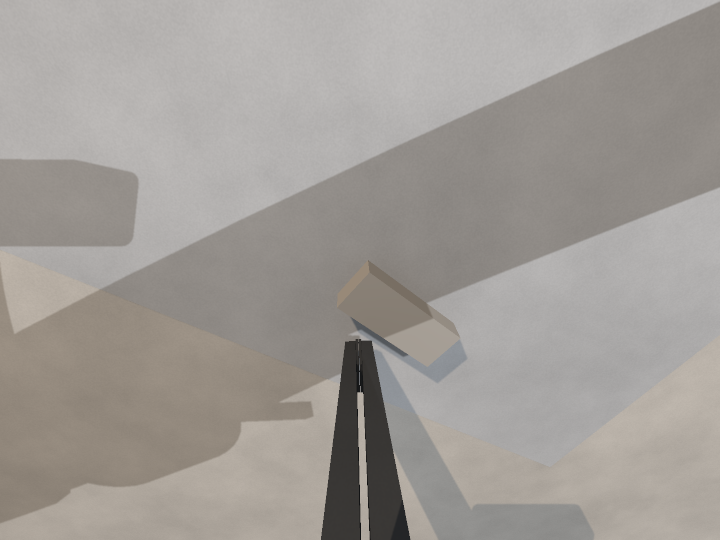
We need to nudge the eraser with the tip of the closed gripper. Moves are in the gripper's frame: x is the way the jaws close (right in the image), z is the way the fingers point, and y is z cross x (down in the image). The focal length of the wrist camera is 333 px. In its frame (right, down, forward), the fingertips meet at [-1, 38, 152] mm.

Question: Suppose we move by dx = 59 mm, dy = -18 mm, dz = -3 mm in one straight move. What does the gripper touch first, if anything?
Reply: The eraser

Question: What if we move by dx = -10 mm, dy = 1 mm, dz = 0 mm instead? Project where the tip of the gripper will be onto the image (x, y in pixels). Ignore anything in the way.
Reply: [336, 356]
